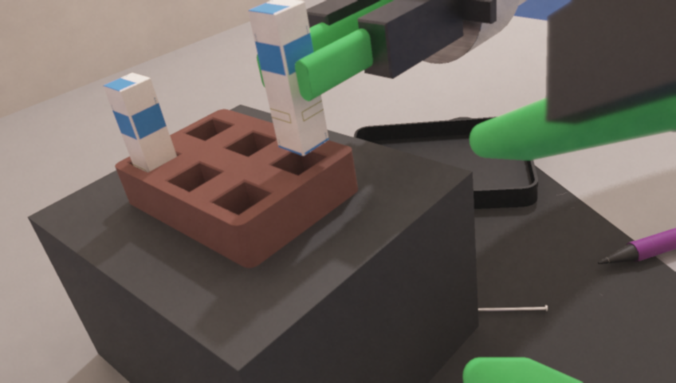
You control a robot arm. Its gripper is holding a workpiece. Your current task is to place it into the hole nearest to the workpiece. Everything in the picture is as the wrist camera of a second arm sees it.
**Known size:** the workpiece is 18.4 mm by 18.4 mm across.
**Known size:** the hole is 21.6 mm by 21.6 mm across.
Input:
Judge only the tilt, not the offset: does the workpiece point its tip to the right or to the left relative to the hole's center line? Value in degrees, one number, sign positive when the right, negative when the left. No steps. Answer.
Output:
0

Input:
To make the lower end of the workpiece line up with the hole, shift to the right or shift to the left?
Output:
Left

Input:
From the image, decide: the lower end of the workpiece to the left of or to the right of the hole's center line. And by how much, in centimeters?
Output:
Right, 0.42 cm

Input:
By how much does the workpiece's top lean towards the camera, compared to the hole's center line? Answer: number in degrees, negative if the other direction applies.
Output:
0

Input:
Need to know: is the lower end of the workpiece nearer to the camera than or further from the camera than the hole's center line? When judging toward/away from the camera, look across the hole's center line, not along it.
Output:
Nearer

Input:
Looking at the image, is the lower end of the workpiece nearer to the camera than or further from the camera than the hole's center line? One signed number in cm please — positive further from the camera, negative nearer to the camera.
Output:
-0.44
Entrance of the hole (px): (298, 159)
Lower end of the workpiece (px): (303, 144)
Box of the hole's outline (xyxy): [270, 146, 327, 174]
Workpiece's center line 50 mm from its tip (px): (285, 50)
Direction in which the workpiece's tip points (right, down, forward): [0.15, 0.83, 0.54]
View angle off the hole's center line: 61°
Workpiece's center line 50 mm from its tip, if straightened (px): (284, 50)
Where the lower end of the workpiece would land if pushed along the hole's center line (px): (307, 162)
